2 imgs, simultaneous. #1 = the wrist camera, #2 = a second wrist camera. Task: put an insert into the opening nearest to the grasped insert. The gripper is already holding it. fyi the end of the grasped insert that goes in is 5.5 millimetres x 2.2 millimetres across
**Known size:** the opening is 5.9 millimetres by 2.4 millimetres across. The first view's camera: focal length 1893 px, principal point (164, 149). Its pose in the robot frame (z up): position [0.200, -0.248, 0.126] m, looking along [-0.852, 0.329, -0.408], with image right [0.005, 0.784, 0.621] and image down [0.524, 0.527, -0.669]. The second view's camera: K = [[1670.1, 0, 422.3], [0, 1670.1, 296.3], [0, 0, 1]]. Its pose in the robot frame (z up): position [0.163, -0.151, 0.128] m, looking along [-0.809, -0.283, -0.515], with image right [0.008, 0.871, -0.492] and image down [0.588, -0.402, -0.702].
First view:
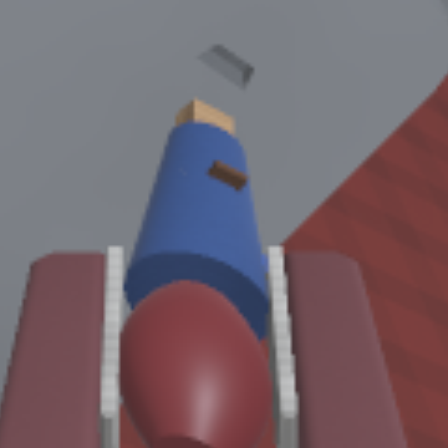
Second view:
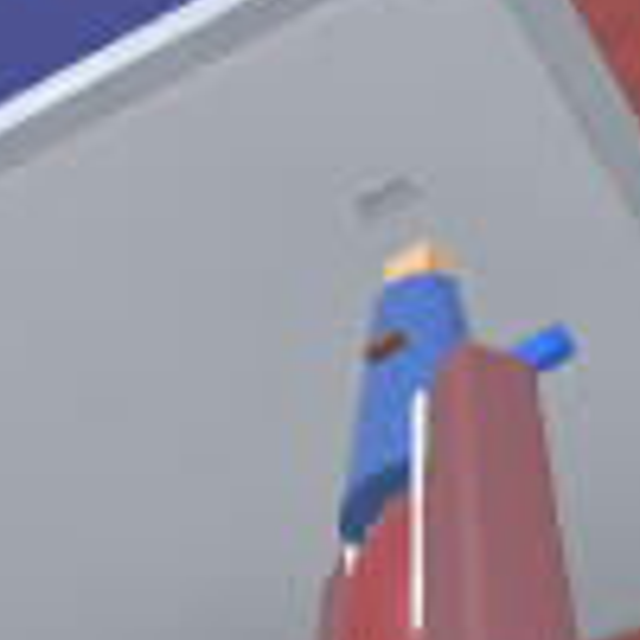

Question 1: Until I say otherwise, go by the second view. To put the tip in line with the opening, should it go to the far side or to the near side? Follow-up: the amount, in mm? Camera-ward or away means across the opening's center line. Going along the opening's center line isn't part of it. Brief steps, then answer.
The second view: tip at (414, 258), opening at (389, 200)
The first view: tip at (208, 116), opening at (228, 65)
Let g be the gap along the axis, d the offset away from the second view's camera, and s the offset to the right in the second view
s ≈ 2.1 mm
In the second view it looks 4.7 mm out along the axis: 0.54 g + 0.84 d - 0.01 s = 4.7
In the first view it looks -2.2 mm across the axis (right is positive): -0.96 d + 0.29 s = -2.2
Solving: g = 4.2 mm, d = 2.9 mm
Answer: Near side, 2.9 mm
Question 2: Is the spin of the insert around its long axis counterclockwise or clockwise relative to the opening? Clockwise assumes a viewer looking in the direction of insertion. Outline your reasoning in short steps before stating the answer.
Across its tip, its midline runs from (388, 273) to (440, 242)
Matched to the opening, that would run from (386, 271) to (443, 245)
So it's rolled about 8° counterclockwise
Answer: Counterclockwise
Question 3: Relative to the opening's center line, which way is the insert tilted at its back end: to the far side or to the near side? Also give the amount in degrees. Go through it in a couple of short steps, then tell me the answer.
If it were straight, the insert would be seen about 35° from end-on
It's seen about 38° from end-on
Its back end leans 38 - 35 = 3° to the far side, so its tip points to the near side
Answer: Far side, 3 deg
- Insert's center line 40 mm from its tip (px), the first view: (192, 404)
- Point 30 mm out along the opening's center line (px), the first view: (241, 247)
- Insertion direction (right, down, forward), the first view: [-0.01, -0.52, 0.85]
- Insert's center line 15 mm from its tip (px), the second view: (417, 381)
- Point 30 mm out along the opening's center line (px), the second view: (385, 436)
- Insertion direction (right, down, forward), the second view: [-0.01, -0.59, 0.81]
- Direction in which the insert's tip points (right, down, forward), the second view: [-0.02, -0.64, 0.77]
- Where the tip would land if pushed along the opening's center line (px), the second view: (414, 229)
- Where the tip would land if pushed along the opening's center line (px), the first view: (207, 93)
